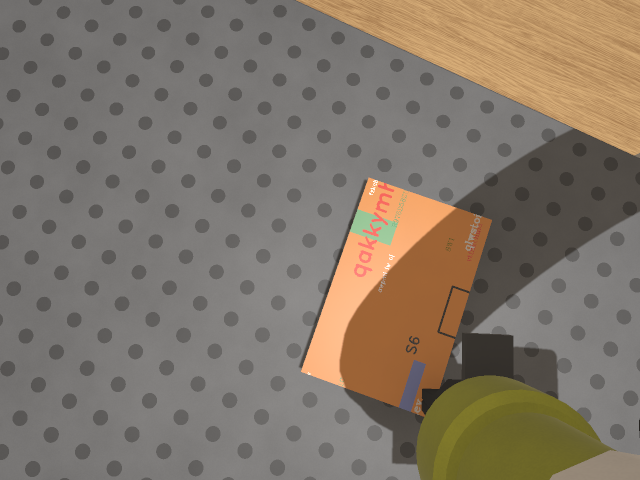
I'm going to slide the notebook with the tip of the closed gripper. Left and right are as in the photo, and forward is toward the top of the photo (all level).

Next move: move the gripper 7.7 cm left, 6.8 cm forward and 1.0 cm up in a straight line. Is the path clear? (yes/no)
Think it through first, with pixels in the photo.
Path of the gripper's tip: [436, 400] to [320, 297]
Height above the table: 1.3 cm to 2.3 cm
Nothing is in the way.
Answer: yes
